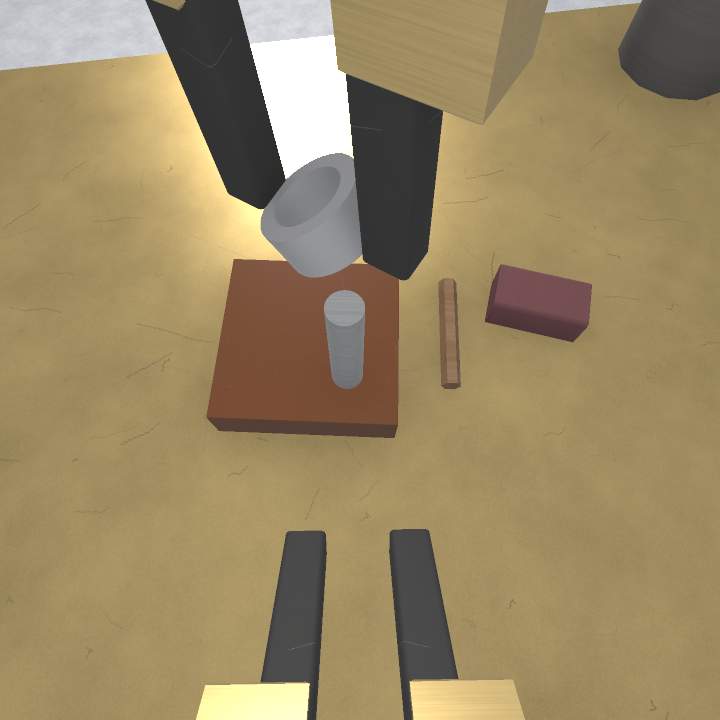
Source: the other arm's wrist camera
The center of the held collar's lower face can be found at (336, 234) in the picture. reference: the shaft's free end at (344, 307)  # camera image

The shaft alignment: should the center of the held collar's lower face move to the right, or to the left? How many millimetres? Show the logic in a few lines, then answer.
Lower end at (336, 234), shaft at (344, 307)
Gap along the axis ≈ 39.5 mm
Pushed straight on, it lands at (341, 312)
Its miss has a component of 3.7 px to the left
Scale that way ≈ 3.08 px/mm
Offset = 3.7 / 3.08 = 1.2 mm
So: 1.2 mm right
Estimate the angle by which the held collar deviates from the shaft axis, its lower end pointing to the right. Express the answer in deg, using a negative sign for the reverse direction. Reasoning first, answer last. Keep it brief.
Lower end at (336, 234)
10 mm back along its center line: (314, 206)
If it were straight, that would be at (335, 207)
The difference has a component of 21.2 px to the left
At about 4.29 px/mm, that's 21.2 / 4.29 = 4.9 mm
Its top leans asin(4.9 / 10) = 29° that way, so its lower end points to the right
So: 29
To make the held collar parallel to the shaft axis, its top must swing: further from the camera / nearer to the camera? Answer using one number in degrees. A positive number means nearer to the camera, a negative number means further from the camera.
13
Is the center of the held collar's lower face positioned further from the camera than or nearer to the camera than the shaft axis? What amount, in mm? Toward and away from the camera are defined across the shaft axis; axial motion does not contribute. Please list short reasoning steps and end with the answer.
Lower end at (336, 234), shaft at (344, 307)
Gap along the axis ≈ 39.5 mm
Pushed straight on, it lands at (341, 312)
Its miss has a component of 4.6 px nearer to the camera
Scale that way ≈ 2.69 px/mm
Offset = 4.6 / 2.69 = 1.7 mm
So: 1.7 mm nearer
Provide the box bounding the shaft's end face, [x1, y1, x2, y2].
[323, 290, 365, 326]
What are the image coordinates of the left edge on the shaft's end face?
(323, 308)
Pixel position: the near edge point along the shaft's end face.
(345, 326)
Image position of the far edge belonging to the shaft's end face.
(343, 290)
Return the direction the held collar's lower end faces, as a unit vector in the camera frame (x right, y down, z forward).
[0.50, 0.49, 0.71]
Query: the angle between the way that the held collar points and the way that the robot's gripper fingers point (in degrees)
28
